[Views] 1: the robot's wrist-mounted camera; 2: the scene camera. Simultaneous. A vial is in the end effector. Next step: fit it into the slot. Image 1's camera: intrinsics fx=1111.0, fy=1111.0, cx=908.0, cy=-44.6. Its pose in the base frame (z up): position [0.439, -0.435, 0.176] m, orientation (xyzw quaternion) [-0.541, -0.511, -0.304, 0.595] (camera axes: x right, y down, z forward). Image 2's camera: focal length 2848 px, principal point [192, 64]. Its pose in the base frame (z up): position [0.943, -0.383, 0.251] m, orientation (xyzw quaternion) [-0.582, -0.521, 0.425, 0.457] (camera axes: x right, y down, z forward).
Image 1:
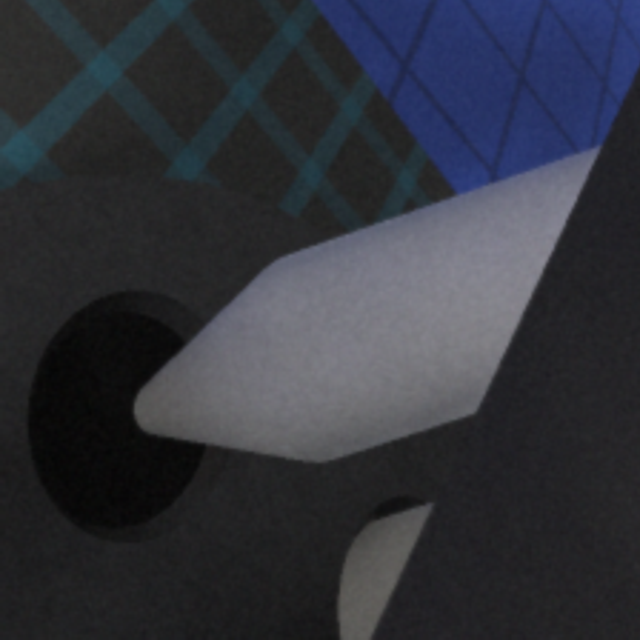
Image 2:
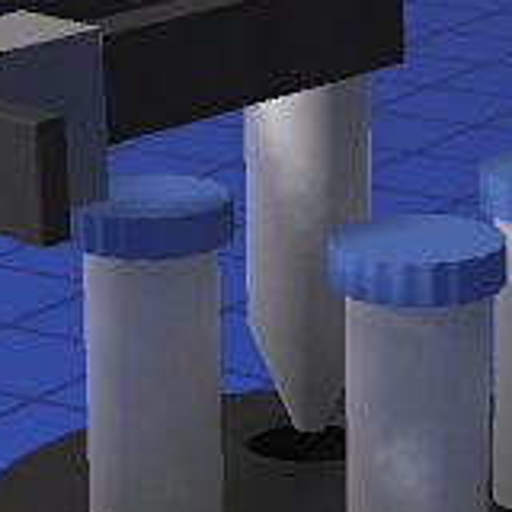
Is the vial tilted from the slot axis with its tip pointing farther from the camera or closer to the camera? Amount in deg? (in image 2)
0°
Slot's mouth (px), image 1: [141, 410]
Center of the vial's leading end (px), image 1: [156, 407]
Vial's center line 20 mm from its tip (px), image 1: [305, 357]
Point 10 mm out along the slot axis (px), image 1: [215, 386]
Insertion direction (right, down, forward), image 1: [-0.94, 0.33, 0.11]
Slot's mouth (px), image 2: [309, 435]
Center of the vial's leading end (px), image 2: [309, 426]
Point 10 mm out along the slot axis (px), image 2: [309, 386]
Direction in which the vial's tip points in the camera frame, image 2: [0.02, 0.98, 0.22]
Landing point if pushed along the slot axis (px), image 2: [310, 436]
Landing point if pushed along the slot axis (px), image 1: [141, 412]
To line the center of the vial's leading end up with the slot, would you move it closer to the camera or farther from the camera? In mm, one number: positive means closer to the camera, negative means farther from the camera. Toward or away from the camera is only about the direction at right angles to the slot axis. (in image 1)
0.0
